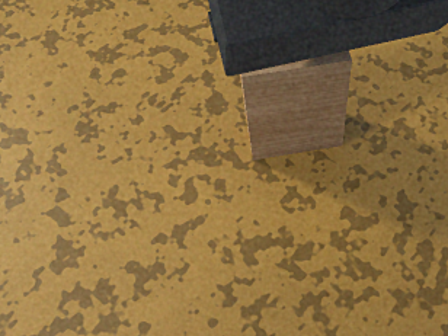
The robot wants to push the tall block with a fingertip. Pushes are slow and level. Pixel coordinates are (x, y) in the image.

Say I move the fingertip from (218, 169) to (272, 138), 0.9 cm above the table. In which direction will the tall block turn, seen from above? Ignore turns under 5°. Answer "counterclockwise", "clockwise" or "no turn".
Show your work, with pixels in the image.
In the image, it goes mostly right.
The center of mass is at (292, 94). Projected to the push's height, it's at (293, 126).
The push's line passes through the center of mass.
Pushing right, through the center of mass, slides it with almost no turn.
Answer: no turn
